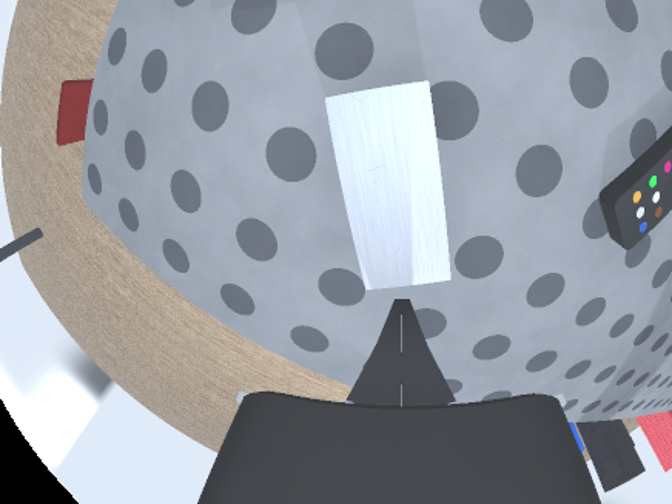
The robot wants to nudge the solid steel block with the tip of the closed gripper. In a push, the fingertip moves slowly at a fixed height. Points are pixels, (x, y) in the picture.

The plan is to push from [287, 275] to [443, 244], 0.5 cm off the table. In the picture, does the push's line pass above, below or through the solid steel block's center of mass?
Below it

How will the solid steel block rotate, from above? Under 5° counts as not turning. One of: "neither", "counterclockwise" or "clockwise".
counterclockwise
